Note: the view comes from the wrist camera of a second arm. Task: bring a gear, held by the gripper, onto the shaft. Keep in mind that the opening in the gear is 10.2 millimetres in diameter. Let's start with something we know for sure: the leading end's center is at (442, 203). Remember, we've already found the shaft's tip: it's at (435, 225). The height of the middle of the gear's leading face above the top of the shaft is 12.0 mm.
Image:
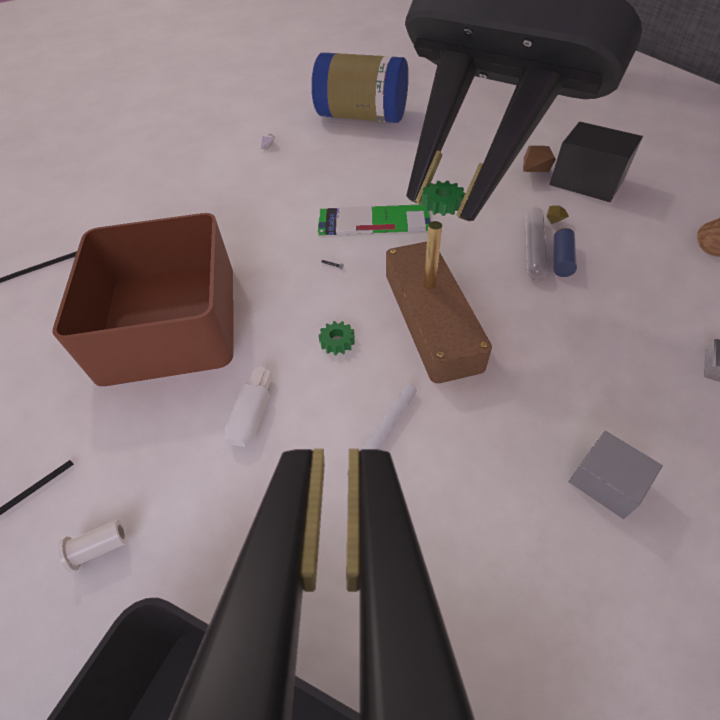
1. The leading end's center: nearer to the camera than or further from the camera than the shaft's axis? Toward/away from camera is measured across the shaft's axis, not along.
Further
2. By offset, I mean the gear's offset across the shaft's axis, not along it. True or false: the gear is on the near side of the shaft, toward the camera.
False
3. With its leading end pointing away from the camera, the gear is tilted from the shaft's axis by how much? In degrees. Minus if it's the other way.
-1
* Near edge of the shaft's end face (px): (434, 229)
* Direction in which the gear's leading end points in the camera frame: [0.04, 0.62, 0.78]
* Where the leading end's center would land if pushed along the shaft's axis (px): (440, 220)
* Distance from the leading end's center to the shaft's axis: 6.3 mm
